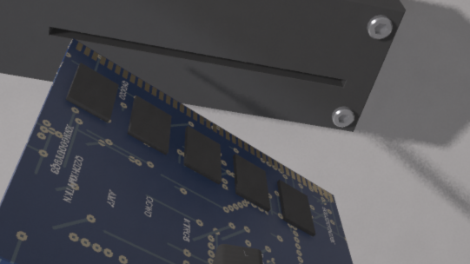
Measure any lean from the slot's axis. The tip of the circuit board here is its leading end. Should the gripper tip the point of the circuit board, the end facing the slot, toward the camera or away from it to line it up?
Toward the camera
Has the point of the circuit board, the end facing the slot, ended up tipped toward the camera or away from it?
Away from it
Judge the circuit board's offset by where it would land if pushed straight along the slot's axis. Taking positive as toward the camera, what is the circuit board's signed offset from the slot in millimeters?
-8.6 mm
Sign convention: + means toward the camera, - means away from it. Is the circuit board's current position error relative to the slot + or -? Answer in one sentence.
The error is -.
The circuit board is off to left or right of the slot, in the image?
Right
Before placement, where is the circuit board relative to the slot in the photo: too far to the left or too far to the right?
It's too far to the right.
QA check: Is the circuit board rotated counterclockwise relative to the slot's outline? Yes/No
No
